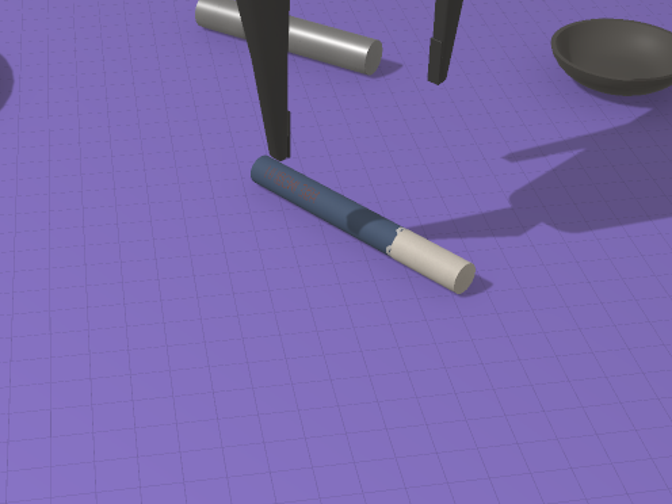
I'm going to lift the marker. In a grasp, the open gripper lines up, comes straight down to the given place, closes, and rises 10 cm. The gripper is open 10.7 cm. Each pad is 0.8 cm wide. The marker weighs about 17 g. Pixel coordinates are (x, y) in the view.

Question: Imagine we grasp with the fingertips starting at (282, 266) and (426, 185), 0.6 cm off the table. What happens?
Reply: It's held firmly, and lifts cleanly.
